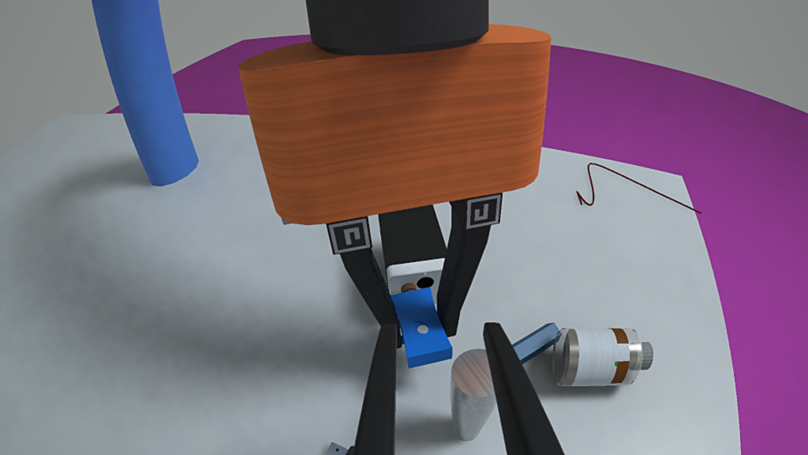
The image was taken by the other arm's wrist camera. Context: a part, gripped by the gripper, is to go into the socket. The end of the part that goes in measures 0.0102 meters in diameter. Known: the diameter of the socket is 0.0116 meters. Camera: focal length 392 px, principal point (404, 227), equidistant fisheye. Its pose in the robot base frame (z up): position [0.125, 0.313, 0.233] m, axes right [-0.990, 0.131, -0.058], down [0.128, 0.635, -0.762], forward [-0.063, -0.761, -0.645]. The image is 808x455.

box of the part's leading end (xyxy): [400, 282, 415, 293]
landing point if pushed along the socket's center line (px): (407, 284)
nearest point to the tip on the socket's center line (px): (426, 286)
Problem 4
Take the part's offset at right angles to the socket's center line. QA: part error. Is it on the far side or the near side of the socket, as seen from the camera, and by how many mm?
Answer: Near side, 2 mm
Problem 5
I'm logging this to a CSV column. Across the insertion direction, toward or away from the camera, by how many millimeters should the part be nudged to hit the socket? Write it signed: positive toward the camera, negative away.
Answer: -2
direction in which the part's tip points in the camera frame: [-0.21, -0.59, 0.78]
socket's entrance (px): (425, 283)
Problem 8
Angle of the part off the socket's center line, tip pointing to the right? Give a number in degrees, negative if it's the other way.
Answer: -5
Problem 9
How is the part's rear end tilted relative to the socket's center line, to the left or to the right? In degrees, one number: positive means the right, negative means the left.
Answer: 5
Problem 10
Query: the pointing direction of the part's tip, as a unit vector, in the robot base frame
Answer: [0.08, -1.00, -0.05]
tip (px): (408, 288)
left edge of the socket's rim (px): (416, 284)
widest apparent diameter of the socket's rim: 18 px
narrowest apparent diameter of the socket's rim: 12 px
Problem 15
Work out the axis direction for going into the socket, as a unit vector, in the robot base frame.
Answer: [0.00, -1.00, 0.00]
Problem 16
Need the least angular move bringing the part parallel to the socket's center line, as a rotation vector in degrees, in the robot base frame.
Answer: [-3, 0, -5]
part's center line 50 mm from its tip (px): (427, 349)
